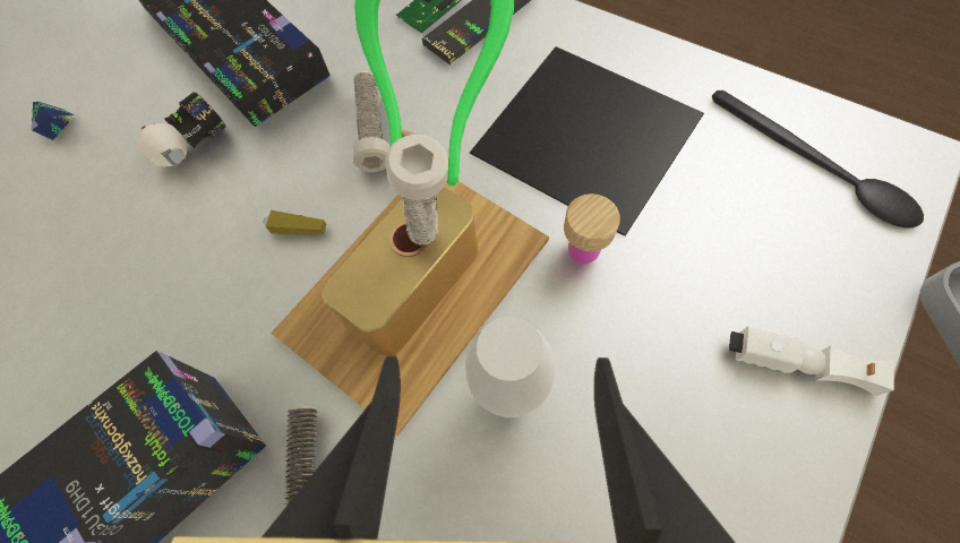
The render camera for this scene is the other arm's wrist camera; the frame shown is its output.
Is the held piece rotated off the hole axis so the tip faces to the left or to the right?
Left
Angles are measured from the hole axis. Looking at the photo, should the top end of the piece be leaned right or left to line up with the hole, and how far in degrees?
Left, 5°
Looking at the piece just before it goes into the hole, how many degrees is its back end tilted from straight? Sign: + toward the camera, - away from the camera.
+7°
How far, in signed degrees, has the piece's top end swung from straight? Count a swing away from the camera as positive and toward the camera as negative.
-7°
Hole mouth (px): (409, 237)
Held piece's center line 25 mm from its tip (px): (420, 210)
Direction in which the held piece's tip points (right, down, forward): [-0.07, 0.33, 0.94]
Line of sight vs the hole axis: 29°
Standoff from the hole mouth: 6.4 mm
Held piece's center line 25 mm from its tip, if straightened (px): (414, 206)
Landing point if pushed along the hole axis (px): (424, 237)
